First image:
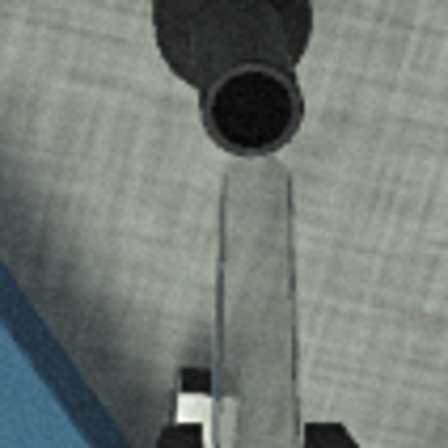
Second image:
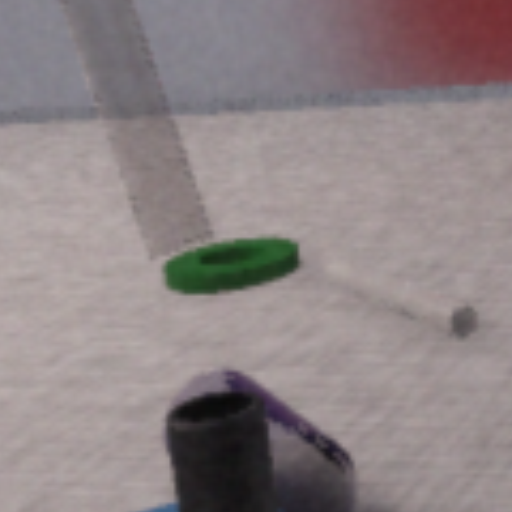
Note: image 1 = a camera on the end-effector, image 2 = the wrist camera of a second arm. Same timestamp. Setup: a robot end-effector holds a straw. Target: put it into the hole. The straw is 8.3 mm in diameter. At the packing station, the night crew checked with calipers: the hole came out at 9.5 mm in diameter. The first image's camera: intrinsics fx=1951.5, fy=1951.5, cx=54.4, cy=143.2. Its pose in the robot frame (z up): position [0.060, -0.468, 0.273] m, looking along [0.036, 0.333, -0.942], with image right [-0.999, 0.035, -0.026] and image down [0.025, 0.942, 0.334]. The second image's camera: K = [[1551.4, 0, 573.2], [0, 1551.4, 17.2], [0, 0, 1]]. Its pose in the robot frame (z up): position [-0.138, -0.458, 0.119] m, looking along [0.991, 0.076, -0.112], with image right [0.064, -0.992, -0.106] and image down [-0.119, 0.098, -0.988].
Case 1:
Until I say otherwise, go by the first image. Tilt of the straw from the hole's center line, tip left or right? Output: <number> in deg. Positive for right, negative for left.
6
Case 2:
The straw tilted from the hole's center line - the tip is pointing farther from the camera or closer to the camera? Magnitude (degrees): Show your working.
Tip at (256, 186)
30 mm back along its center line: (257, 361)
If it were straight, that would be at (279, 299)
The difference has a component of 59.7 px farther from the camera
At about 9.63 px/mm, that's 59.7 / 9.63 = 6.2 mm
Its rear end leans asin(6.2 / 30) = 12° that way, so its tip points closer to the camera
Answer: 12° closer
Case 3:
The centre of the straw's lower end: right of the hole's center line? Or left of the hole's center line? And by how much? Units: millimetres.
1.3 mm left
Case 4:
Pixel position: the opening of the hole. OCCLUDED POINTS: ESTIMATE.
(252, 110)
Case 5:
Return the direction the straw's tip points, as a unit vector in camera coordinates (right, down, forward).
[0.09, -0.54, 0.84]
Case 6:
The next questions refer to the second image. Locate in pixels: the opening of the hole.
(214, 406)
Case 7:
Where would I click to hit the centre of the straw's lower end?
(181, 246)
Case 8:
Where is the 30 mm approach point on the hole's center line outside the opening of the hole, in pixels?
(182, 171)
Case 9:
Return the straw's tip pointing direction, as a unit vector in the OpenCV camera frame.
[0.32, 0.95, 0.02]
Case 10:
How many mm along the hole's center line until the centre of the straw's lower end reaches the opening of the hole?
20.5 mm
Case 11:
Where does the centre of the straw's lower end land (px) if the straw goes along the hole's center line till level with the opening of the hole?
(203, 405)
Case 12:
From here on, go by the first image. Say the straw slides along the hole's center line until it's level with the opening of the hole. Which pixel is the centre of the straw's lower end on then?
(244, 124)
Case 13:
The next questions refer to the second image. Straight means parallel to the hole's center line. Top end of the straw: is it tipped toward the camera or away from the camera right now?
away
